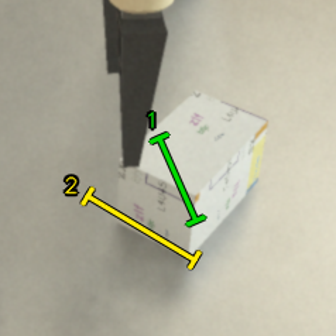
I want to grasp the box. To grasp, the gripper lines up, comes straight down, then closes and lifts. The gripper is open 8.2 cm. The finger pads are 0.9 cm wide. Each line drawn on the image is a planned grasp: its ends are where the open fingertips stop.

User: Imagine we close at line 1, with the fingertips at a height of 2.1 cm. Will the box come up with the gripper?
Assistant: No
